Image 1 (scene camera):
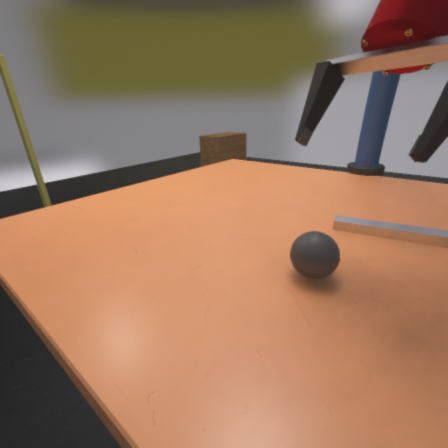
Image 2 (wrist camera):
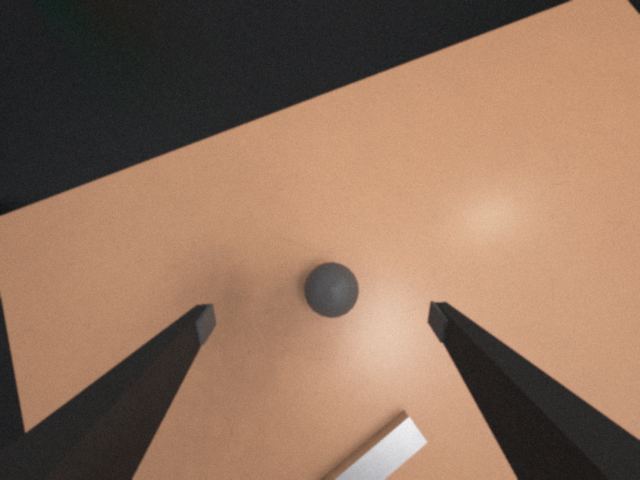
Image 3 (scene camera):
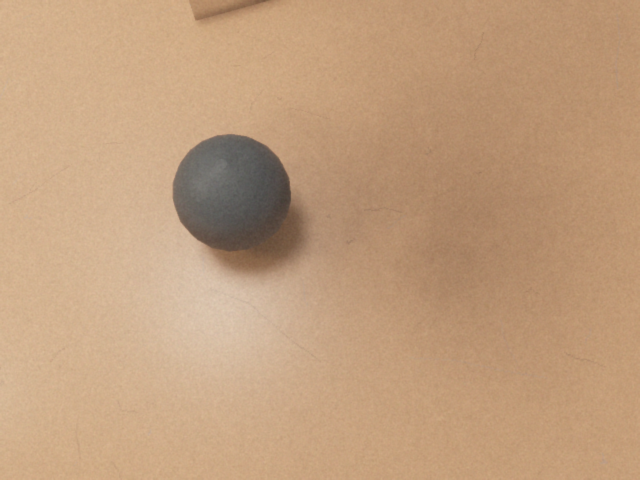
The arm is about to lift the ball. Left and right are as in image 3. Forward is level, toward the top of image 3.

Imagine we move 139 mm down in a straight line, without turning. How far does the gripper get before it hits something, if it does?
About 129 mm
